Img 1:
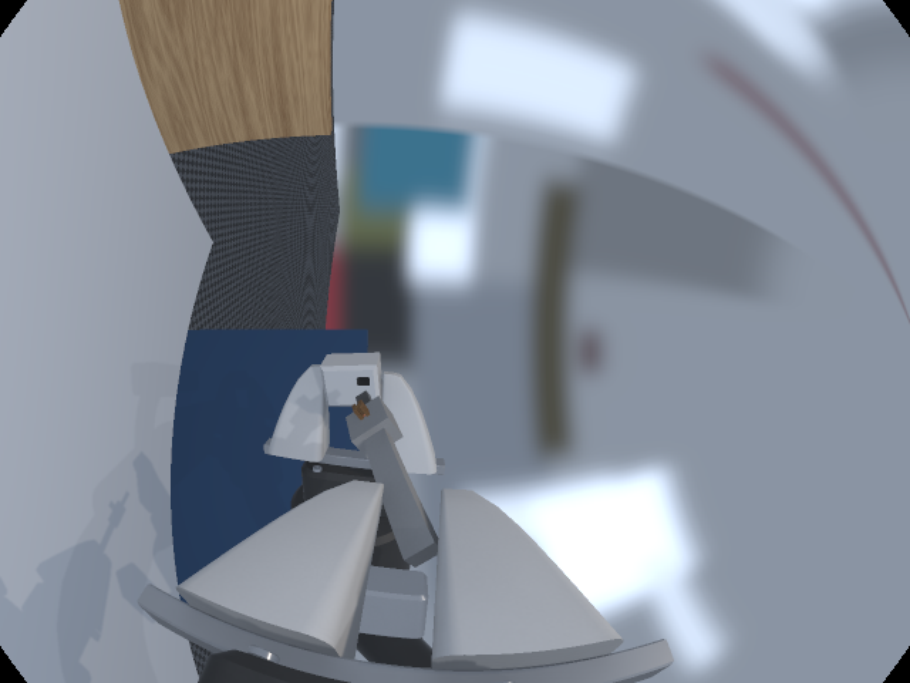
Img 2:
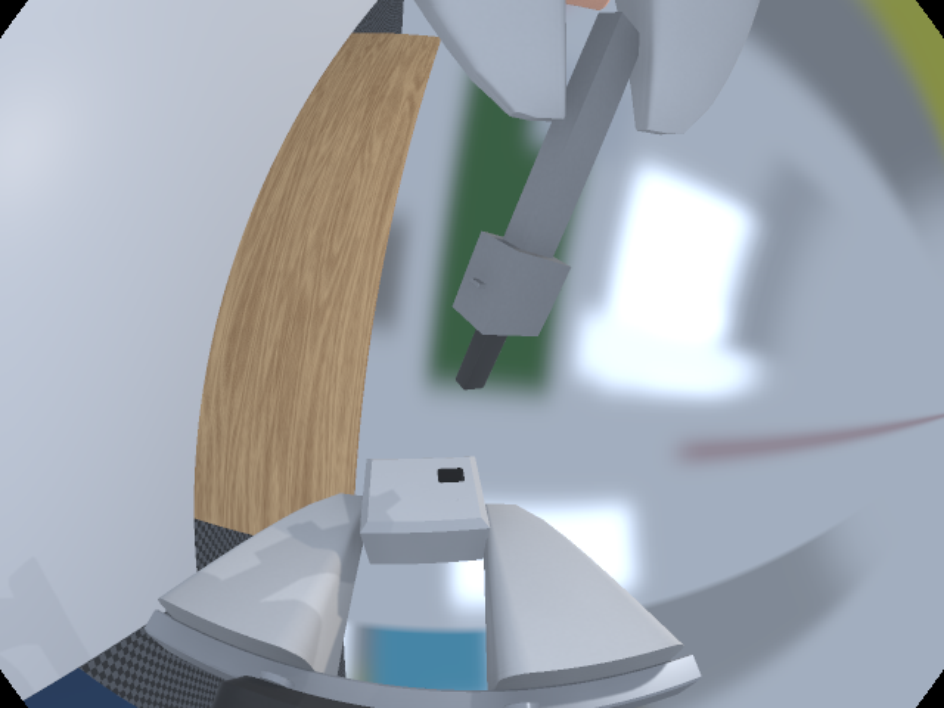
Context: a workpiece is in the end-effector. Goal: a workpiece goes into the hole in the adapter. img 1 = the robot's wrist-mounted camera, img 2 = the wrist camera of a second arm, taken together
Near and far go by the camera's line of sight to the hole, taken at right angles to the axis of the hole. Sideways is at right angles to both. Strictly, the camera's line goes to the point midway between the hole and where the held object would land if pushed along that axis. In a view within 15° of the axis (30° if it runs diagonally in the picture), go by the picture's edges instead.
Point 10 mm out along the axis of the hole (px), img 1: (360, 392)

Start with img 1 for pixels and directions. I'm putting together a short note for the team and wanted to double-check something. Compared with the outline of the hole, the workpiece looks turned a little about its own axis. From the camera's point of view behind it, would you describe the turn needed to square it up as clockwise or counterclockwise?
Clockwise
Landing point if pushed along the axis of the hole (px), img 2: (462, 460)
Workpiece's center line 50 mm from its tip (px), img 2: (576, 136)
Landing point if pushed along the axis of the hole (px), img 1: (369, 372)
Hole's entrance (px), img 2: (450, 475)

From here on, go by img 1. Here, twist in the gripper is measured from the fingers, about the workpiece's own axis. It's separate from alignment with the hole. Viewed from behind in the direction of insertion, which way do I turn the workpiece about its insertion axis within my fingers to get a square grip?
Clockwise

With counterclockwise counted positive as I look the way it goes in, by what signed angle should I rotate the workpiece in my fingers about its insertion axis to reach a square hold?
-30°
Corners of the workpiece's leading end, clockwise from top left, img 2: (454, 379), (474, 377), (484, 388), (463, 390)

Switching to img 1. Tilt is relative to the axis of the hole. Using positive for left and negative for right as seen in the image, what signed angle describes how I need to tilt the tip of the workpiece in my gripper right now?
-16°

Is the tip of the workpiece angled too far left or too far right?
Too far left
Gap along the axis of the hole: 22.2 mm

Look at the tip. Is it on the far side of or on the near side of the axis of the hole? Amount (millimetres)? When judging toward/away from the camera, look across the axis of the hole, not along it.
Near side, 5.3 mm
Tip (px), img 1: (363, 396)
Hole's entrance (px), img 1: (363, 381)
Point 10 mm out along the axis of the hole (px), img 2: (452, 444)
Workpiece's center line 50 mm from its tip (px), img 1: (394, 483)
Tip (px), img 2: (469, 383)
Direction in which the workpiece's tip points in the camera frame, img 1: [-0.39, -0.33, 0.86]
